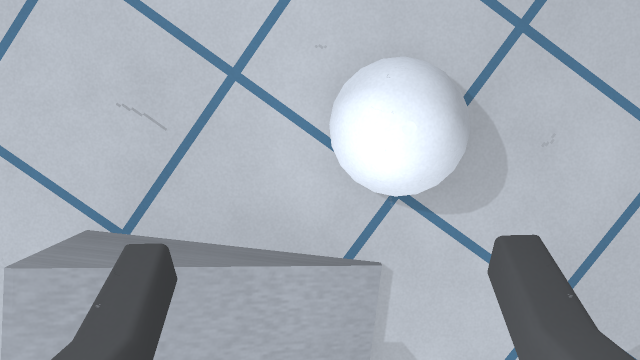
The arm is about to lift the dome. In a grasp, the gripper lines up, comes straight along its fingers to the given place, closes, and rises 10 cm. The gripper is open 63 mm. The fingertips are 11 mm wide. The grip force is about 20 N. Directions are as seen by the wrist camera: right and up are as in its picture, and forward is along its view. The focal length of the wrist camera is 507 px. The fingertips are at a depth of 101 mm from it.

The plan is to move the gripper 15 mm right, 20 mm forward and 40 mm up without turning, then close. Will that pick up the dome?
No
